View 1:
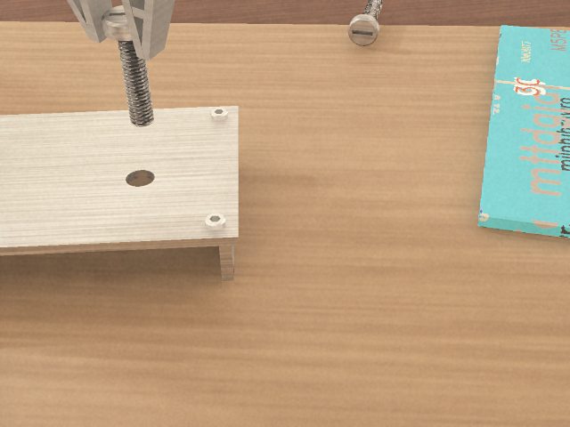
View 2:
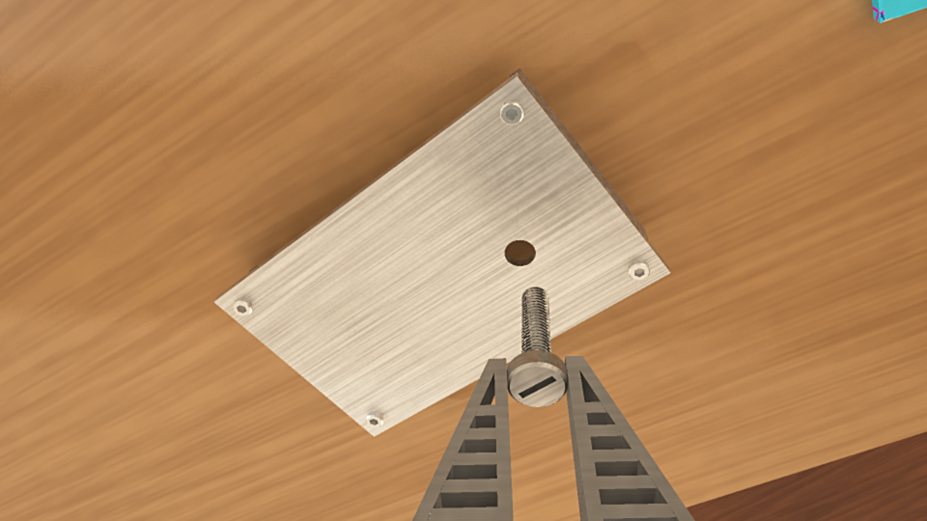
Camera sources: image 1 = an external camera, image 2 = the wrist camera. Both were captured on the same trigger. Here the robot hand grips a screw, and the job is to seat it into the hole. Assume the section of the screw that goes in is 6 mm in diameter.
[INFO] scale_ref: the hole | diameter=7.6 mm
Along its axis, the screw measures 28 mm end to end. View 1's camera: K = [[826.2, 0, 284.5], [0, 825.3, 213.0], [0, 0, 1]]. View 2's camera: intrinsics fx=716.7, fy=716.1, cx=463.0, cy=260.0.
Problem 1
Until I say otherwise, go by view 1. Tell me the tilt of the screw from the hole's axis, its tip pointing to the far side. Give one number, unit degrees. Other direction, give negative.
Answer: 0

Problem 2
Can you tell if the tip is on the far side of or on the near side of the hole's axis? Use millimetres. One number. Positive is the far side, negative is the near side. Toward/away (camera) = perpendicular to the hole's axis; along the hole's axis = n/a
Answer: -2

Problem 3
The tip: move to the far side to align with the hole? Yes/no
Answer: Yes

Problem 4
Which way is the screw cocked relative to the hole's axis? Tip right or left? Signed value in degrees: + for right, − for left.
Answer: 0

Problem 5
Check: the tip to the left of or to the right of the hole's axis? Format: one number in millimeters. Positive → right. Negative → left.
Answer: +3

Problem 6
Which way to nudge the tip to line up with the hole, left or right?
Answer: Left
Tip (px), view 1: (142, 121)
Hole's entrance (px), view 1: (140, 178)
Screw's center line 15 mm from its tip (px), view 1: (134, 66)
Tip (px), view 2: (535, 296)
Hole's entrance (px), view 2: (520, 253)
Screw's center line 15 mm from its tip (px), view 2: (536, 341)
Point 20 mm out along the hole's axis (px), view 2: (519, 303)
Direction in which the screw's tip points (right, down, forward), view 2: [0.07, -0.55, 0.83]
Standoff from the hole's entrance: 18 mm
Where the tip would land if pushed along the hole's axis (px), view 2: (534, 251)
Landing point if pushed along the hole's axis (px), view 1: (151, 181)
